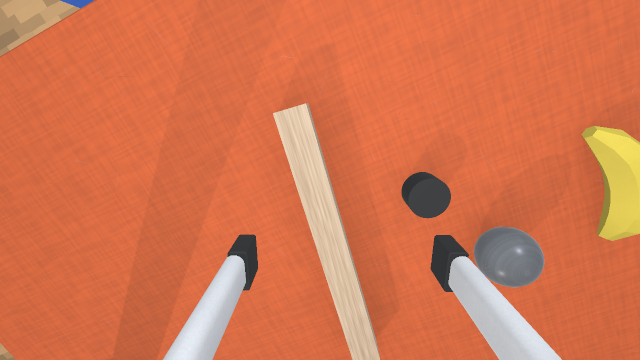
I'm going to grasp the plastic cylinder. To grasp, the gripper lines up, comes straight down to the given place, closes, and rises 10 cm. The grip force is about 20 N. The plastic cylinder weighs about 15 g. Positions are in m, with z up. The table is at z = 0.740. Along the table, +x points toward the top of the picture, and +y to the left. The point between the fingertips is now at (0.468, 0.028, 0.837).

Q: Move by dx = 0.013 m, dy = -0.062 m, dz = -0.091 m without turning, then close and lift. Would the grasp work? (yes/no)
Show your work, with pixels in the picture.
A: Open fingertips: (358, 180) and (468, 180)
Their height above the table: 0.006 m
Way in: clear.
The fingers overlap it by 0.015 m from their tips.
Width at the pads: 0.031 m
Once gripped, the pads press on it about 10° from head-on.
Weight: about 15 g
Center of mass: (425, 194), 0.010 m horizontally from the middle of where it's gripped
The pads can hold that.
Answer: yes

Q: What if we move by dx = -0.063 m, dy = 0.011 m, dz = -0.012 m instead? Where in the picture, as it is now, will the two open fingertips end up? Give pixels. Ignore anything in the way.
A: (251, 331) and (395, 333)

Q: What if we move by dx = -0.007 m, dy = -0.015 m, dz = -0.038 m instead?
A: (295, 231) and (432, 231)

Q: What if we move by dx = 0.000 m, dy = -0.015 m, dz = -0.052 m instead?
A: (296, 212) and (425, 213)

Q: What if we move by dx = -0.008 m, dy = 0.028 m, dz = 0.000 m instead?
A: (204, 265) and (375, 265)
